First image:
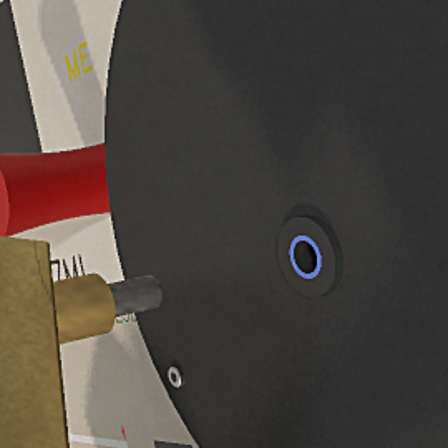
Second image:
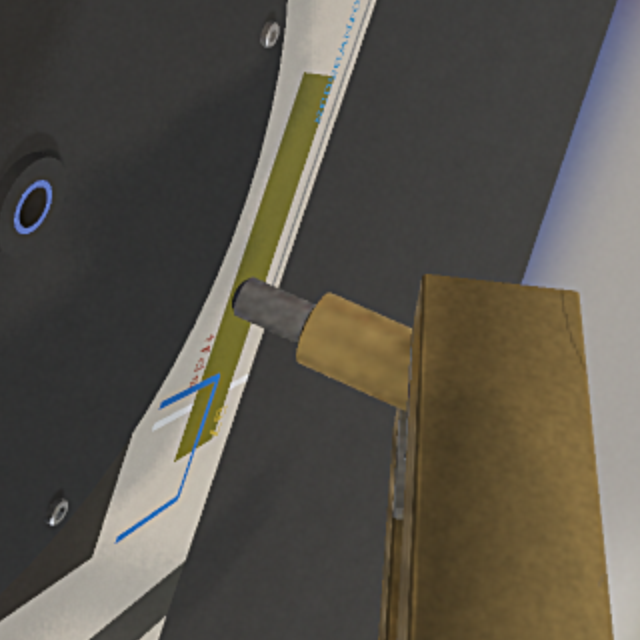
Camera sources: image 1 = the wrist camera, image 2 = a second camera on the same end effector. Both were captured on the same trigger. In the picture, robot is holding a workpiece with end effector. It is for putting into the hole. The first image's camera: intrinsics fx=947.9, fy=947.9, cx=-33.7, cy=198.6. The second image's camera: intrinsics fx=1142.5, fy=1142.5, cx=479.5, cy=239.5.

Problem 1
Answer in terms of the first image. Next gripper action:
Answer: It's lined up and straight, so push it straight in.
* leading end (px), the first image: (156, 290)
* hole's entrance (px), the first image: (305, 257)
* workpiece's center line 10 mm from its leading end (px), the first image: (104, 302)
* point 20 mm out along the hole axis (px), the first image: (211, 277)
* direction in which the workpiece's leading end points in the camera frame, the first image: [0.91, -0.15, 0.39]
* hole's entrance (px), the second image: (33, 207)
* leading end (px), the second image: (239, 294)
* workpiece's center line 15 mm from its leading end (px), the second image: (343, 340)
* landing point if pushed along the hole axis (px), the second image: (32, 207)
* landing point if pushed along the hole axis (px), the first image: (305, 258)
